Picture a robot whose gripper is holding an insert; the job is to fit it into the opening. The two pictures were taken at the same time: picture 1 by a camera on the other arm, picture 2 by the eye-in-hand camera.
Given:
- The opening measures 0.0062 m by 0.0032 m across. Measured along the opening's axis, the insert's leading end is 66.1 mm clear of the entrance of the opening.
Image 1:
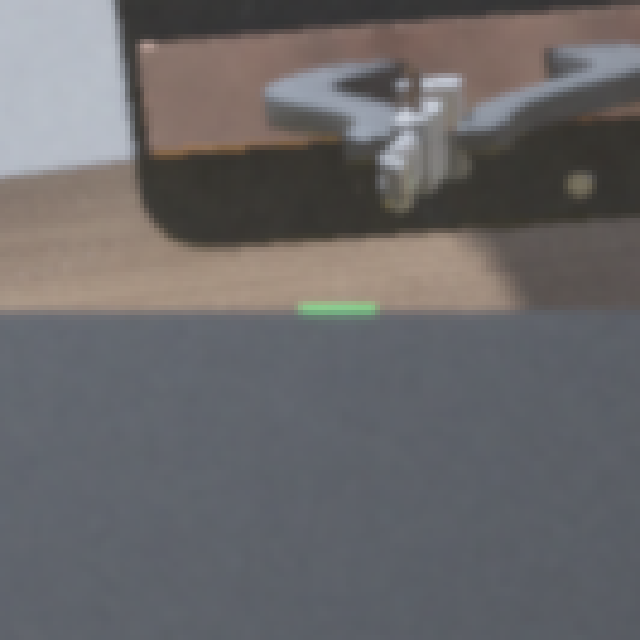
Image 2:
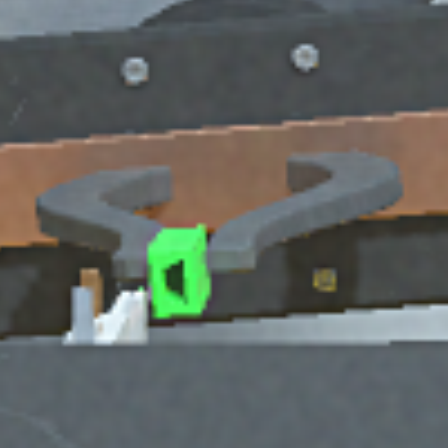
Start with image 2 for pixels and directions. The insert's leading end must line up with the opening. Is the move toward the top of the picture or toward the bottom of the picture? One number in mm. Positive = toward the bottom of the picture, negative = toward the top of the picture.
+7

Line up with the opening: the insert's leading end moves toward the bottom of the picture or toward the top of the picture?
Down

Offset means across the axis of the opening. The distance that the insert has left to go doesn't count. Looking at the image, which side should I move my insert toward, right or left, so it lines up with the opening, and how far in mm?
Left, 1 mm

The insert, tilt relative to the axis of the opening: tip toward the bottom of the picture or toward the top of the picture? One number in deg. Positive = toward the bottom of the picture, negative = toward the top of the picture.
0
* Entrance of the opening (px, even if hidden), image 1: [341, 360]
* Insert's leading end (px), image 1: [391, 183]
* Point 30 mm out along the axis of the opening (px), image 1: [377, 298]
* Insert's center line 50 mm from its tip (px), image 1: [425, 138]
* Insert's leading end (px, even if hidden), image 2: [134, 313]
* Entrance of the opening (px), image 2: [173, 283]
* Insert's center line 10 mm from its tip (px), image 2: [124, 329]
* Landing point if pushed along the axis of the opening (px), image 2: [182, 233]
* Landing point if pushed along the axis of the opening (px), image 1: [316, 281]
